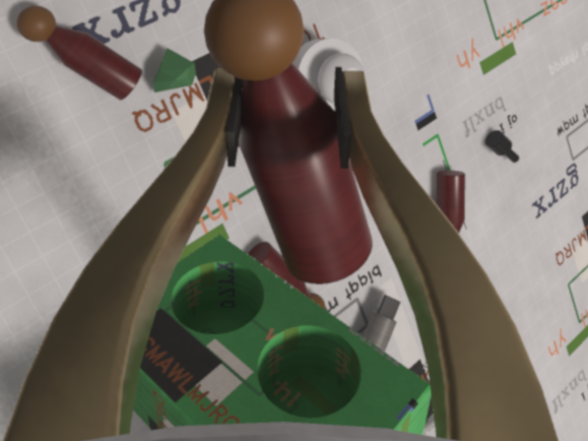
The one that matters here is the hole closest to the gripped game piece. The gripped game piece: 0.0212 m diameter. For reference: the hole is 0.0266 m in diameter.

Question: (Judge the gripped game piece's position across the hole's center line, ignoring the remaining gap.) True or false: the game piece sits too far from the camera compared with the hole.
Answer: True
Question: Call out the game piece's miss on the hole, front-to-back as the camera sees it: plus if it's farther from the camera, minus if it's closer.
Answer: +5.7 mm
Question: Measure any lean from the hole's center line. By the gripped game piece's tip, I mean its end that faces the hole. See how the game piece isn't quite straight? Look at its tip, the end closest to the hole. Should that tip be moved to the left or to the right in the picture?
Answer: Left
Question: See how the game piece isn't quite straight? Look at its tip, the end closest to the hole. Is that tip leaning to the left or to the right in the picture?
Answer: Right
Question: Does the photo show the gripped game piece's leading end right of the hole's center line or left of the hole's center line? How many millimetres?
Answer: right, 3.2 mm
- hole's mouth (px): [309, 368]
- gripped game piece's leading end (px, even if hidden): [328, 250]
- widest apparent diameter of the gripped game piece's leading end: 86 px
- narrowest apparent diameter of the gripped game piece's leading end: 61 px
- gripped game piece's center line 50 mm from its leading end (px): [267, 68]
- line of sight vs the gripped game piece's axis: 47°
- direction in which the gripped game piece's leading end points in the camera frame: [0.27, 0.84, 0.48]
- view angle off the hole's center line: 36°
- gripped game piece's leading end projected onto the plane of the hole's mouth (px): [322, 350]
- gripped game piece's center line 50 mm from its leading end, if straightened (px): [340, 60]
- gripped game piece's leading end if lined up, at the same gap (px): [314, 267]
